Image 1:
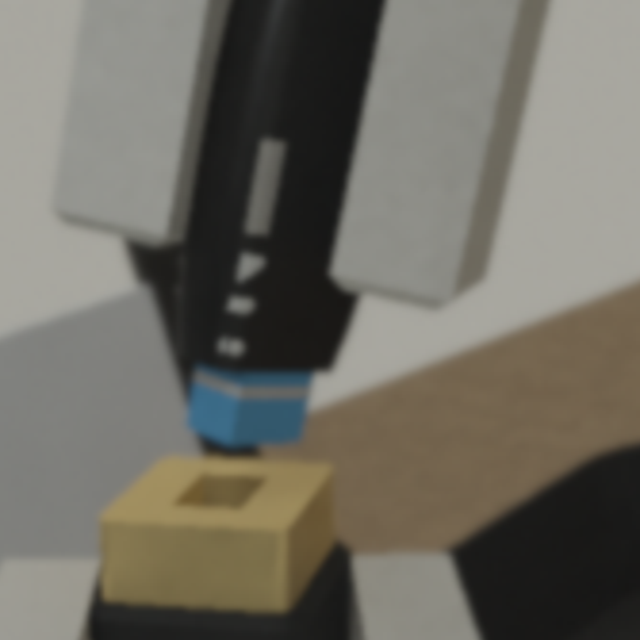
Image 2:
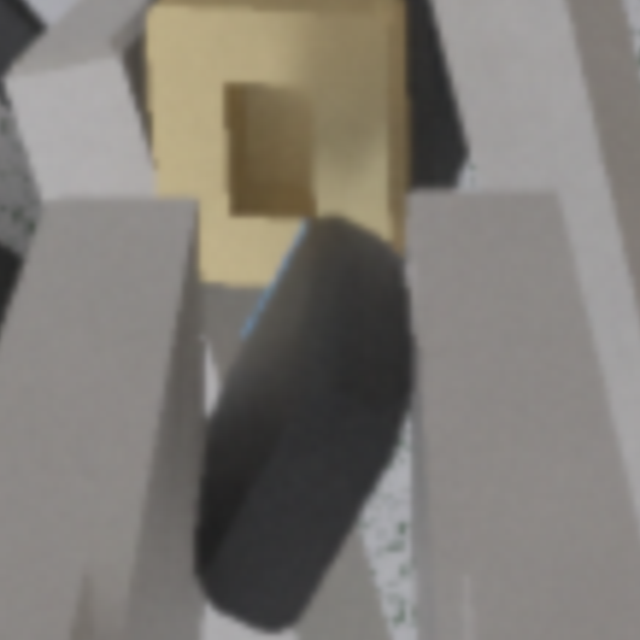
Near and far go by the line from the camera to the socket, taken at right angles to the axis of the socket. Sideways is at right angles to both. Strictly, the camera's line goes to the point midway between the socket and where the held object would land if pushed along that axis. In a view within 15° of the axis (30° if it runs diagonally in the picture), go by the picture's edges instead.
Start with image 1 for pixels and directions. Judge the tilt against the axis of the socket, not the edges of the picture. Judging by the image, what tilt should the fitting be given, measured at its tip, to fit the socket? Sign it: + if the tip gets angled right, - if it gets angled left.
12.6°
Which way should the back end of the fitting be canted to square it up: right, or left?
It should be canted left.
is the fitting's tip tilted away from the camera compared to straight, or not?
no
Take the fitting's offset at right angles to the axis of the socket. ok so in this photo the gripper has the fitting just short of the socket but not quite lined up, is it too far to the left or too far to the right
too far to the right
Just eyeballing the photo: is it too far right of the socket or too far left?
It's too far right.
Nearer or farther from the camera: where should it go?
farther
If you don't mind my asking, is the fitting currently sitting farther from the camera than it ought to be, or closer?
closer
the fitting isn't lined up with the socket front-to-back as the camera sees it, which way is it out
forward, toward the camera
